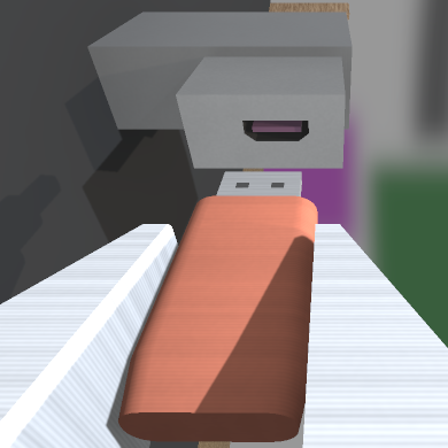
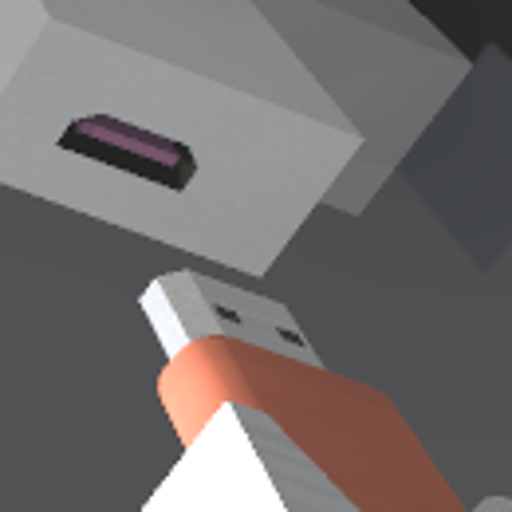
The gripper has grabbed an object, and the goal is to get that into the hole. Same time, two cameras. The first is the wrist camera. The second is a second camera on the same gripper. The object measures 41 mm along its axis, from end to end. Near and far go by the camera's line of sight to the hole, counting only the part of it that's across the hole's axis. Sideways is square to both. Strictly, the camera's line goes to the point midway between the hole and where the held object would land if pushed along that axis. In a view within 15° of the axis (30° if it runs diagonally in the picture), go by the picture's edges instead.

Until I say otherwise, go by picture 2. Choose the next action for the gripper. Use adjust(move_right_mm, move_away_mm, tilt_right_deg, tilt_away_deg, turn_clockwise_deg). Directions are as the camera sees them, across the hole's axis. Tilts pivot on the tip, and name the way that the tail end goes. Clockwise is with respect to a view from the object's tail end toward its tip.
adjust(0.0, -0.2, 0, 0, 0)
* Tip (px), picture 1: [264, 180]
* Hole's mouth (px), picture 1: [276, 131]
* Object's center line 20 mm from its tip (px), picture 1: [246, 264]
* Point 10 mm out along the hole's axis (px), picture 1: [271, 155]
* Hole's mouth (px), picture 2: [132, 149]
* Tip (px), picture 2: [220, 303]
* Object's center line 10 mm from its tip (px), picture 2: [280, 405]
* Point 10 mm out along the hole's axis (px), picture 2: [175, 224]
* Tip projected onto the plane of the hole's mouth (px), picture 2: [133, 151]
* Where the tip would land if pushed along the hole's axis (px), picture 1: [275, 130]
